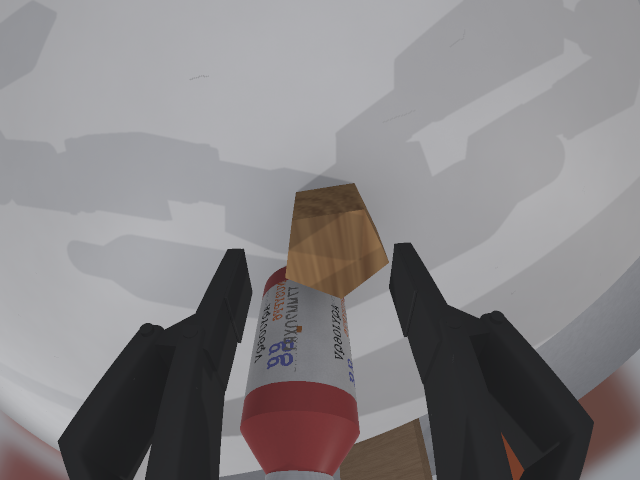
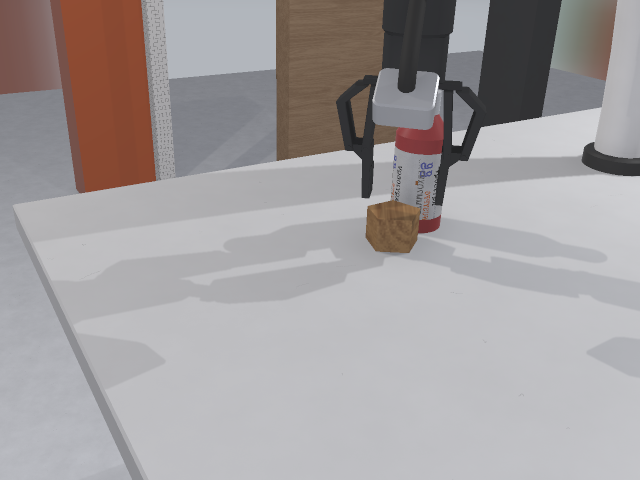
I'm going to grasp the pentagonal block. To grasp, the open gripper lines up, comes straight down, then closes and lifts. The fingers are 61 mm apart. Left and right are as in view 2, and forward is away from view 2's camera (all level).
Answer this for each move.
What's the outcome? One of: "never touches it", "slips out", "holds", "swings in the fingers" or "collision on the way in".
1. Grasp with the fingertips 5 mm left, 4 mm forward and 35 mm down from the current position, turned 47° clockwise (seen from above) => holds
